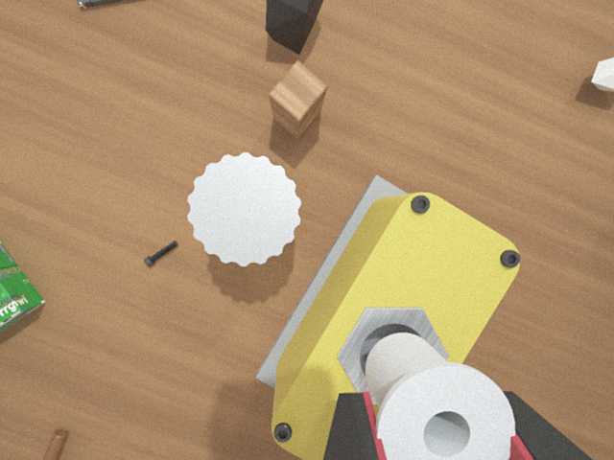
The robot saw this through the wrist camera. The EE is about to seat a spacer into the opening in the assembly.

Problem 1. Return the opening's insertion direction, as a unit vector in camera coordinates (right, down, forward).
[-0.04, -0.06, 1.00]
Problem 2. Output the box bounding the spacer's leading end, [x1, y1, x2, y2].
[365, 333, 437, 404]
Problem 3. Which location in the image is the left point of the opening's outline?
[359, 357]
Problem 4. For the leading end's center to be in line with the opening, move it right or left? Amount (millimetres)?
0.0 mm
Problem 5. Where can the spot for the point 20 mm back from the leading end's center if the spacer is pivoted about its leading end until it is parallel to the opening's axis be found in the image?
[425, 403]
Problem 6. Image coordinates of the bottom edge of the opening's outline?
[393, 390]
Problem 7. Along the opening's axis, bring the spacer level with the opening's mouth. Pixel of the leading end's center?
[393, 357]
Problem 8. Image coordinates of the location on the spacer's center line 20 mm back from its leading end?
[425, 403]
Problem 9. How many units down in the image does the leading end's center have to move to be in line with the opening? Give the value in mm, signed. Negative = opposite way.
0.0
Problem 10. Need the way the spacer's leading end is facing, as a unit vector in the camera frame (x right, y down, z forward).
[-0.04, -0.06, 1.00]
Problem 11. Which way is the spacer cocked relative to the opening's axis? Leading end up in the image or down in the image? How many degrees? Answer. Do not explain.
0°
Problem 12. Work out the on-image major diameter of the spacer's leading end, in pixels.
73
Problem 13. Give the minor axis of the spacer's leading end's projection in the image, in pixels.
70
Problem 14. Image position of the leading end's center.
[401, 368]
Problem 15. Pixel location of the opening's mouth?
[393, 357]
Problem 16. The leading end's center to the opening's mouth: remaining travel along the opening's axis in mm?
9.0 mm
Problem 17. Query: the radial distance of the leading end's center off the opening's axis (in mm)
0.0
